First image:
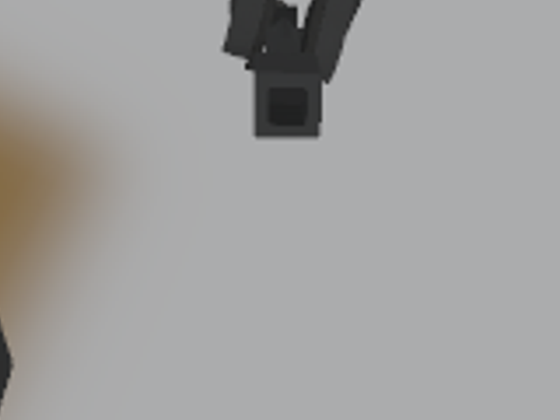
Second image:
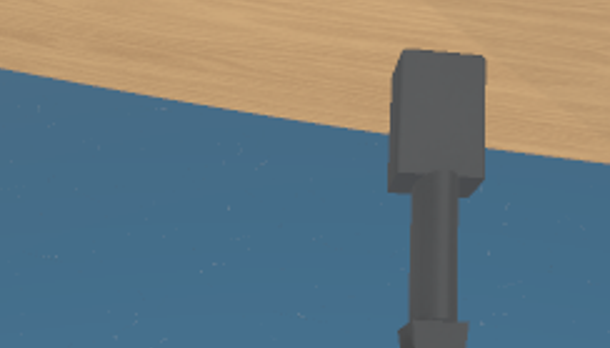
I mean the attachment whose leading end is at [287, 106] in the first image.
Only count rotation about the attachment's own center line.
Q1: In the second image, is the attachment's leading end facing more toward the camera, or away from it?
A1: Away
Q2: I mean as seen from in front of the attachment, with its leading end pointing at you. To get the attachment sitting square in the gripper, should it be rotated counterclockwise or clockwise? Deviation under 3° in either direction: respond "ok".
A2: Clockwise
